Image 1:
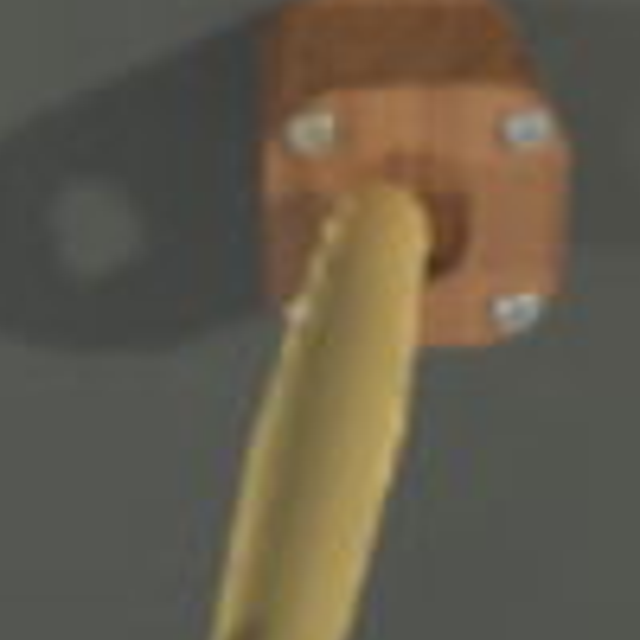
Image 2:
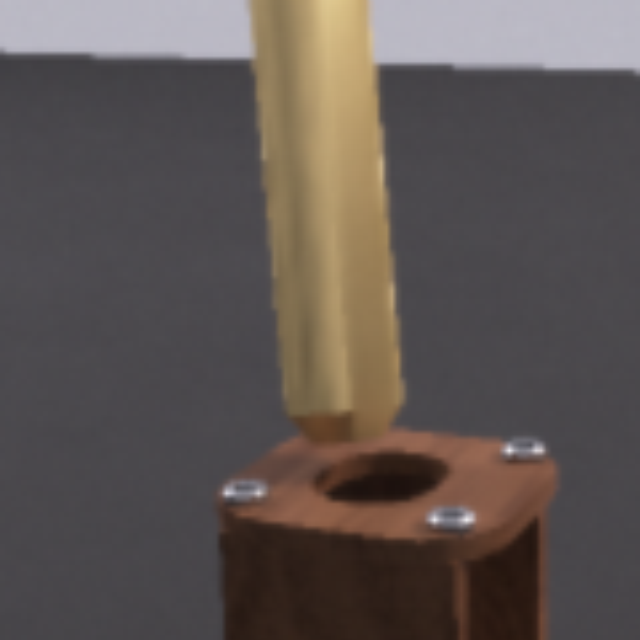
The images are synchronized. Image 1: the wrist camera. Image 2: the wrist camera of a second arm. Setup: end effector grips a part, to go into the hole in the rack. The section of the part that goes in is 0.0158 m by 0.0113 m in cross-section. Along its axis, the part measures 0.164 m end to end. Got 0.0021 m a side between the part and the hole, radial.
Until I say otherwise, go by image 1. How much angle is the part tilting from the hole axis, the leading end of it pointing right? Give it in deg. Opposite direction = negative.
6
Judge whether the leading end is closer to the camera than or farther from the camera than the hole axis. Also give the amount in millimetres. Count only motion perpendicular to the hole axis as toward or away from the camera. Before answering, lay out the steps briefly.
Image 1: leading end at (373, 234), hole at (407, 220)
Image 2: leading end at (347, 440), hole at (381, 476)
Let g be the gap along the axis, d the offset away from image 1's camera, and s the offset to the right in image 1
s ≈ -4.5 mm
In image 1 it looks 0.8 mm out along the axis: 0.47 g + 0.88 d + 0.02 s = 0.8
In image 2 it looks 4.6 mm out along the axis: 0.94 g - 0.33 d - 0.07 s = 4.6
Solving: g = 4.1 mm, d = -1.2 mm
=> 1.2 mm closer
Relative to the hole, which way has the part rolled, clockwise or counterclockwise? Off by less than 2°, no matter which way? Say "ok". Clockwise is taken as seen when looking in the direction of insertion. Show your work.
Across its leading end, its midline runs from (347, 223) to (399, 245)
Matched to the hole, that would run from (345, 233) to (401, 235)
So it's rolled about 22° clockwise
=> clockwise
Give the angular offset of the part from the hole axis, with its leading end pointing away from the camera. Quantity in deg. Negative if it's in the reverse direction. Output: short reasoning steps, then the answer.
Leading end at (373, 234)
50 mm back along its center line: (338, 387)
If it were straight, that would be at (417, 475)
The difference has a component of 92.5 px closer to the camera
At about 8.48 px/mm, that's 92.5 / 8.48 = 10.9 mm
Its rear end leans asin(10.9 / 50) = 13° that way, so its leading end points farther from the camera
=> 13
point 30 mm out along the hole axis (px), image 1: (436, 346)
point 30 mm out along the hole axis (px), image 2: (375, 237)
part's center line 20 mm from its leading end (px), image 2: (333, 278)
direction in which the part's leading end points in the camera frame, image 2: [0.08, 0.99, 0.11]
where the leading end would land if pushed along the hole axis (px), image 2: (348, 471)
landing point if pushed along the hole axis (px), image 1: (370, 219)
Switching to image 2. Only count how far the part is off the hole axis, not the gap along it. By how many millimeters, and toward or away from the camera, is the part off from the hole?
2.2 mm away from the camera.
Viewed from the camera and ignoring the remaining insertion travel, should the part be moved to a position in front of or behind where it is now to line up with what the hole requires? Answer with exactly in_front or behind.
in_front
